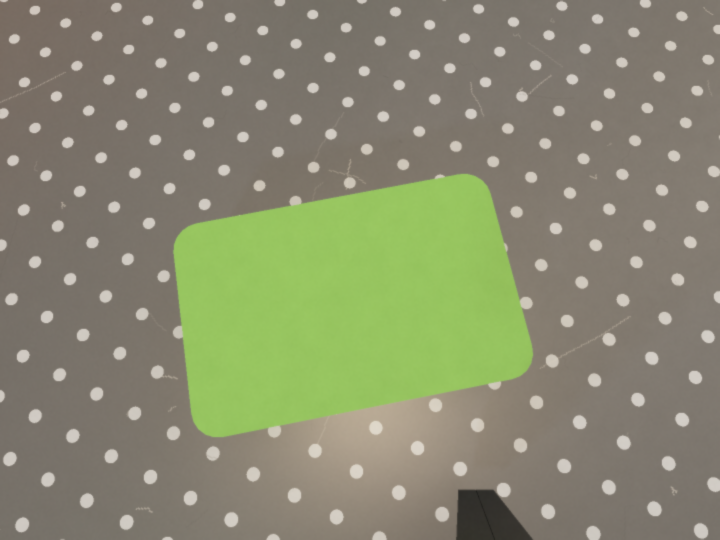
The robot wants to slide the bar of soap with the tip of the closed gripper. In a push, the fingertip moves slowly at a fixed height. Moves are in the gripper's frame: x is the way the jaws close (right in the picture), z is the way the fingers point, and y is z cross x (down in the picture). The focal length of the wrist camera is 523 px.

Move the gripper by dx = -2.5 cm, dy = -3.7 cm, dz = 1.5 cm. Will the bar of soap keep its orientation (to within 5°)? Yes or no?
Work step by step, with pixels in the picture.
The push goes from [474, 503] to [370, 340].
In the picture, it goes mostly up.
The center of mass is at [349, 306].
The push's line passes through the center of mass.
Pushing up, through the center of mass, slides it with almost no turn.
Answer: Yes
